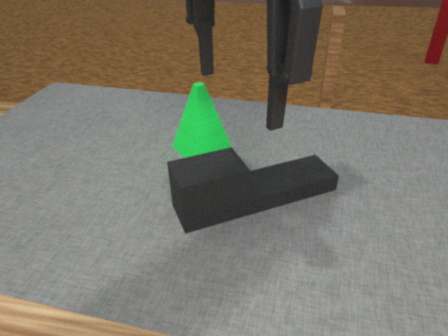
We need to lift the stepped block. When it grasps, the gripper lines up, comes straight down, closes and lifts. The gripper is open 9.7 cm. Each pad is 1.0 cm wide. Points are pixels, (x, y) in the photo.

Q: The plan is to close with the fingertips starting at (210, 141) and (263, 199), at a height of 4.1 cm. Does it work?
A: Yes
